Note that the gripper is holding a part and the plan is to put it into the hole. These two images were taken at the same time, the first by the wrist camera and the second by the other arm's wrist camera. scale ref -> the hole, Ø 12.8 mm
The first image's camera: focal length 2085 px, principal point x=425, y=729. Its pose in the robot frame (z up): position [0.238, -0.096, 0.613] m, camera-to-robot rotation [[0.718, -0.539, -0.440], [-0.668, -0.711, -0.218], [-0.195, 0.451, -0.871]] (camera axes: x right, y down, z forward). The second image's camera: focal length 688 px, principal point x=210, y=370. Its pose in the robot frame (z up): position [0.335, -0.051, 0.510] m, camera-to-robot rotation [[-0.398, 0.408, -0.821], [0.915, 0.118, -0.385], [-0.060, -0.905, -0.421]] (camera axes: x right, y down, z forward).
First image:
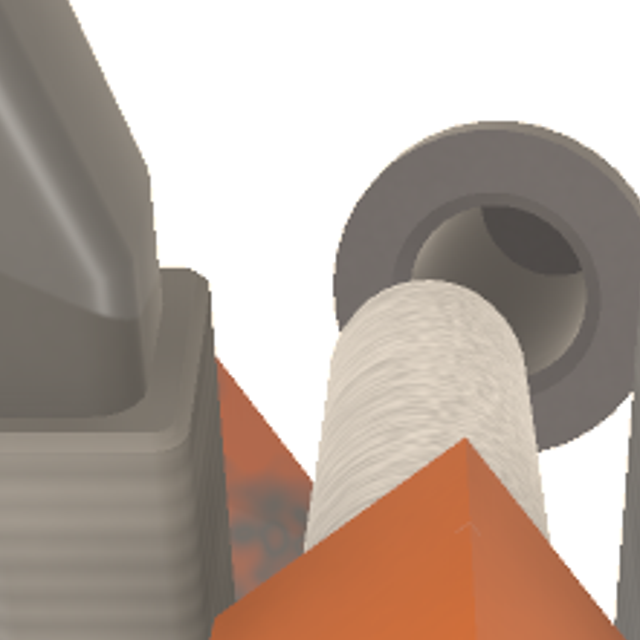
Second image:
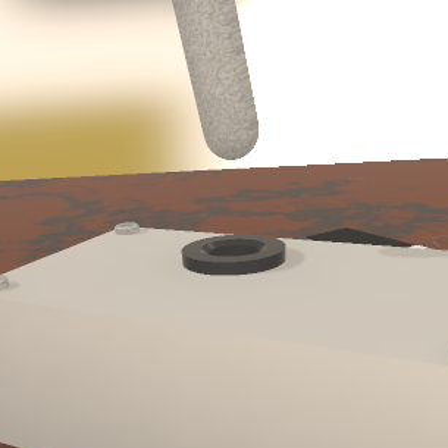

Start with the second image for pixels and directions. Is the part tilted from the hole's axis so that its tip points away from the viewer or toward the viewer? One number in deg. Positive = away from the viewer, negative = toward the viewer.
6
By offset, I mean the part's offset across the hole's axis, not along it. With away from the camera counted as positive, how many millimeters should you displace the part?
1.3 mm
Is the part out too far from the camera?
No
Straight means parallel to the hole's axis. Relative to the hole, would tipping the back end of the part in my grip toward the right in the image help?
Yes
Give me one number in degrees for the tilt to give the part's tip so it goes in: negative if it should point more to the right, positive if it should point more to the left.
+10°
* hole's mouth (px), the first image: x=495, y=298
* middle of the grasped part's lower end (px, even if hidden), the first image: x=427, y=352
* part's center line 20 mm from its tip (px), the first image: x=427, y=457
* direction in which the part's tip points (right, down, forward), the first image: [0.00, -0.45, 0.89]
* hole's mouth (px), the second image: x=233, y=247
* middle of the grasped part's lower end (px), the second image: x=237, y=158
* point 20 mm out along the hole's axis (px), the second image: x=229, y=156
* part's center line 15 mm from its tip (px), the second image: x=221, y=85
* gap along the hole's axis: 19.8 mm
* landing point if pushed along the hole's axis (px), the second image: x=241, y=248
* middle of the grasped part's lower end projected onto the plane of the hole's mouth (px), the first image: x=481, y=271
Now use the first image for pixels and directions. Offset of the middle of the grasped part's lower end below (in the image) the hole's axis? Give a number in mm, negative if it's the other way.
-1.9
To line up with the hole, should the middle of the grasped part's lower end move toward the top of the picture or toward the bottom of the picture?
down
